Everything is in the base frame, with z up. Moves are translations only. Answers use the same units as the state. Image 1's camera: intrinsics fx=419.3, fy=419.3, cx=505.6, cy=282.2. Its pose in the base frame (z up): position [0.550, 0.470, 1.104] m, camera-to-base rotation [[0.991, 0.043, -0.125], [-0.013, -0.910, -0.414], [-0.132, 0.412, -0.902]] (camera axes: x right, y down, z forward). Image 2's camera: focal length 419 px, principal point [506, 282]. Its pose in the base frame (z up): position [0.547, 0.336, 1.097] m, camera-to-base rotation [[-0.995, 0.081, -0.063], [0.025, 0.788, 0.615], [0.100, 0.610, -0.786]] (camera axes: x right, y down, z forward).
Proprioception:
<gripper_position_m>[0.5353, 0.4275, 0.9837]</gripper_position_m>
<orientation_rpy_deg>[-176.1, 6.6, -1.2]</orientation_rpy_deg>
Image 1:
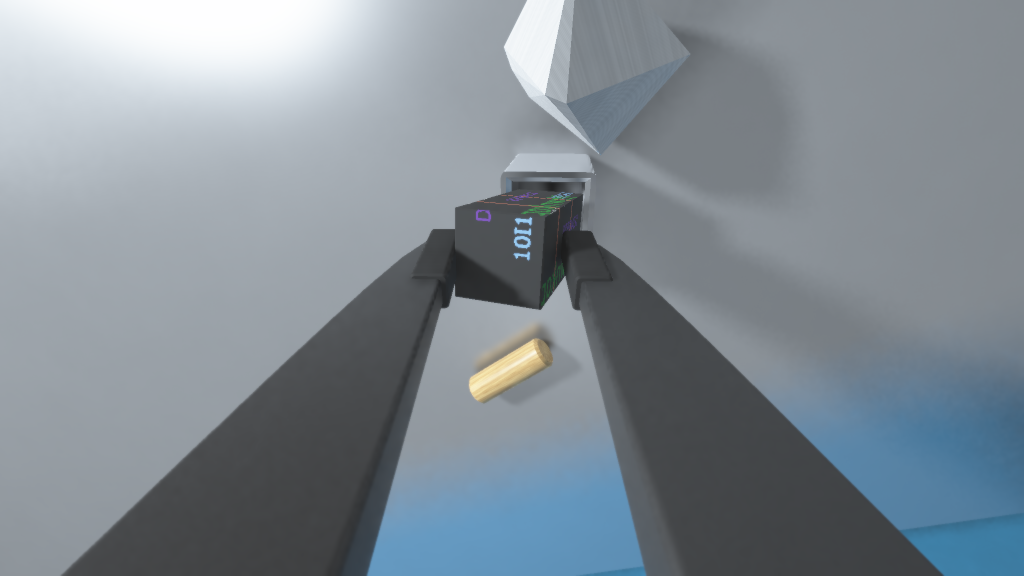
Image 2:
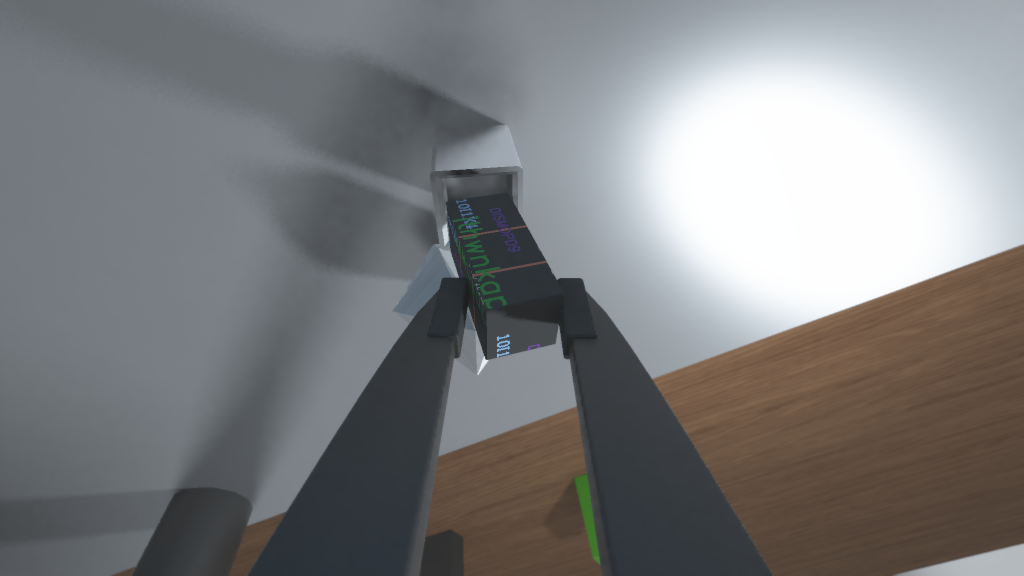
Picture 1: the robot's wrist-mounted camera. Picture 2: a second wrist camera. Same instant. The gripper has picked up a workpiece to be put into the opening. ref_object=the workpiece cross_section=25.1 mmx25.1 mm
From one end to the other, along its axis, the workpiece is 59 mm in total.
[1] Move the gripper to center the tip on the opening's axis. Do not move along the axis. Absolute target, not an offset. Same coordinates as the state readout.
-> [0.5343, 0.4270, 0.9837]
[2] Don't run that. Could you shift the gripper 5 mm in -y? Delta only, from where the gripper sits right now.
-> [0.0000, -0.0050, 0.0000]
